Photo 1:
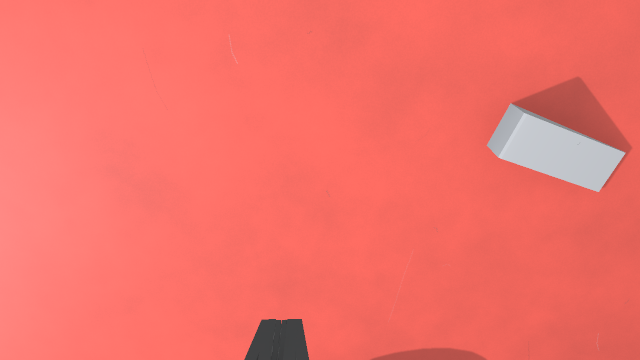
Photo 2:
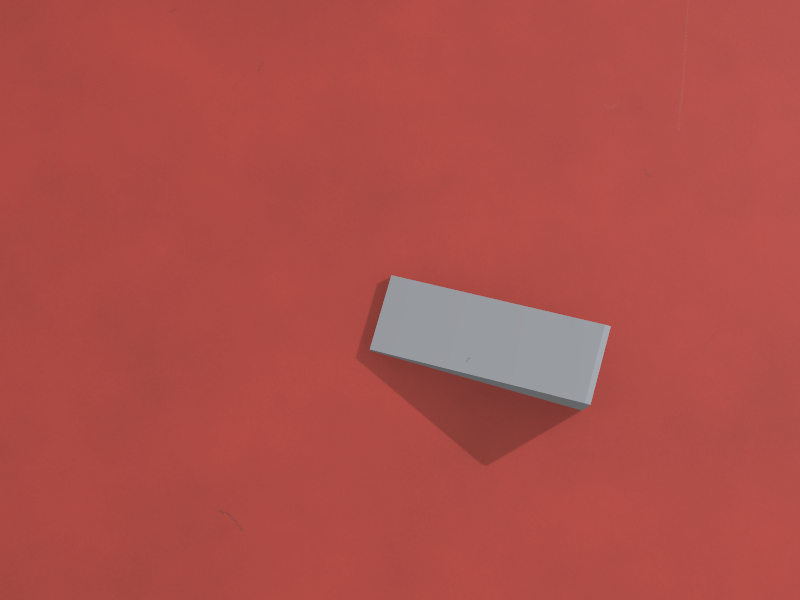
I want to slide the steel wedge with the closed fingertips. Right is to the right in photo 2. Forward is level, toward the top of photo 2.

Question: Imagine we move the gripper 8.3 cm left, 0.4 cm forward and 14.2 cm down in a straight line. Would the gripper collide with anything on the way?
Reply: No
